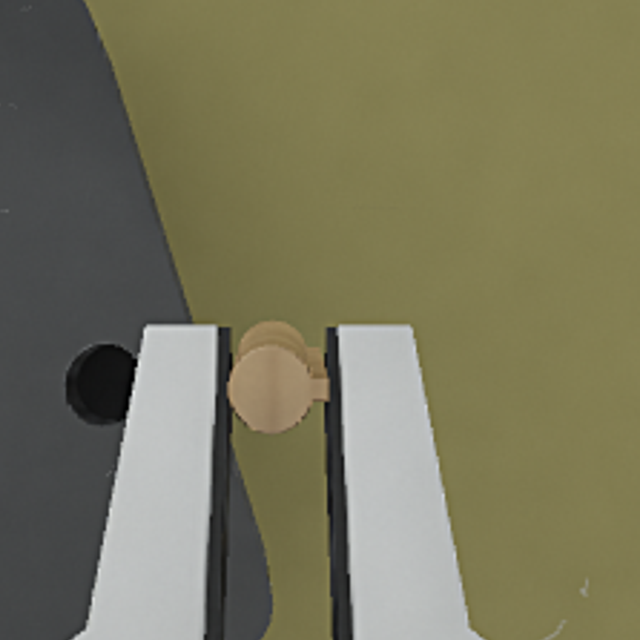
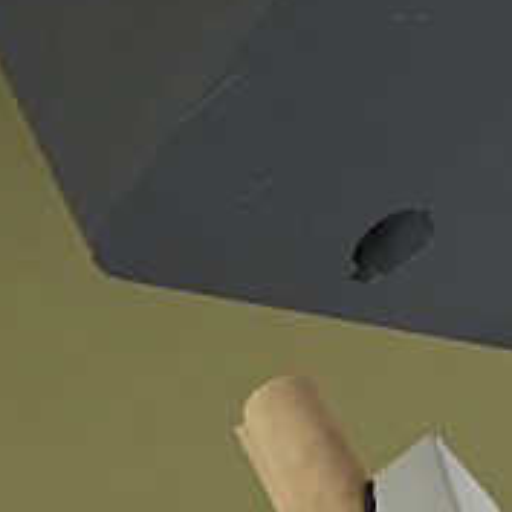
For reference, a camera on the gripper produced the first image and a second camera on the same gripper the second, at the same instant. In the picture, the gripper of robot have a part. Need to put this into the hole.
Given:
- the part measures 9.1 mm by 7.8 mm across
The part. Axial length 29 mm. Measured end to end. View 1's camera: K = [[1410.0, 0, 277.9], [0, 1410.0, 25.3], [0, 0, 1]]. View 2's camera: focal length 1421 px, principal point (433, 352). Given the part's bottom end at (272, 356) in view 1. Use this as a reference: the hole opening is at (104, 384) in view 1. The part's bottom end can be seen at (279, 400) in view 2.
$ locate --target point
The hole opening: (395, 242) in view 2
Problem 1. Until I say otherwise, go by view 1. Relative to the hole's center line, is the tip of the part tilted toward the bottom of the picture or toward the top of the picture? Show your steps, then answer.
Tip at (272, 356)
20 mm back along its center line: (271, 378)
If it were straight, that would be at (278, 357)
The difference has a component of 20.7 px toward the bottom of the picture
At about 10.58 px/mm, that's 20.7 / 10.58 = 2.0 mm
Its tail end leans asin(2.0 / 20) = 6° that way, so its tip points toward the top of the picture
Answer: Up
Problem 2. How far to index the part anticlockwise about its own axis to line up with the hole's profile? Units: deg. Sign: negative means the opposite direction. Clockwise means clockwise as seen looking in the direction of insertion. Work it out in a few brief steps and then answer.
Across its tip, its midline runs from (231, 356) to (313, 356)
Matched to the hole, that would run from (233, 369) to (311, 343)
So it's rolled about 18° clockwise
Answer: 18
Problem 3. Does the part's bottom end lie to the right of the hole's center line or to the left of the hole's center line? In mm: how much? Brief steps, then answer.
Tip at (272, 356), hole at (104, 384)
Gap along the axis ≈ 4.6 mm
Pushed straight in, it lands at (271, 356)
Its miss has a component of 166.7 px to the right
Scale that way ≈ 8.79 px/mm
Offset = 166.7 / 8.79 = 19.0 mm
Answer: Right, 19.0 mm
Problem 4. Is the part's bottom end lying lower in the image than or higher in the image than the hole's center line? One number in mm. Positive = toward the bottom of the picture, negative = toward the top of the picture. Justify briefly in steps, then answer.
Tip at (272, 356), hole at (104, 384)
Gap along the axis ≈ 4.6 mm
Pushed straight in, it lands at (271, 356)
Its miss has a component of 27.9 px toward the top of the picture
Scale that way ≈ 9.03 px/mm
Offset = 27.9 / 9.03 = 3.1 mm
Answer: -3.1
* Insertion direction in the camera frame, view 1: [-0.03, 0.22, 0.97]
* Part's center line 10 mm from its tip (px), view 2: (319, 474)
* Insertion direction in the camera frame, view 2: [-0.47, -0.75, 0.47]
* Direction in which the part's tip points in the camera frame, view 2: [-0.45, -0.70, 0.56]
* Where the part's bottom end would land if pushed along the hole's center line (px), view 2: (260, 365)
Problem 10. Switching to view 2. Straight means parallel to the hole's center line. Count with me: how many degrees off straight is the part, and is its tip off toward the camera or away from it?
6 degrees, away from the camera.
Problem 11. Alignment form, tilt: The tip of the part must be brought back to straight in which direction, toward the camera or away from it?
The tip must be brought back 6° toward the camera.
